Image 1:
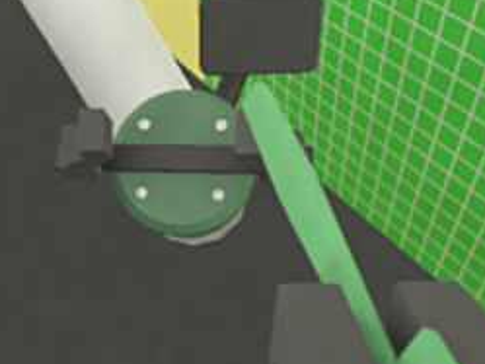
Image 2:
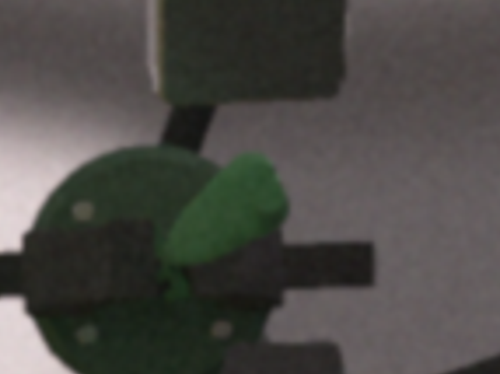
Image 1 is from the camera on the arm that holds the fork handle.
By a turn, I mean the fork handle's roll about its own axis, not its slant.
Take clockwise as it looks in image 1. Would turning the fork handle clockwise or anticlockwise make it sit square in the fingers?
Anticlockwise
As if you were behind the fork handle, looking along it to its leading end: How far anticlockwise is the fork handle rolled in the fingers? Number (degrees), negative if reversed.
-23
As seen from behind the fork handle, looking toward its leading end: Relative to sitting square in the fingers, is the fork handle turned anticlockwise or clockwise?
Clockwise
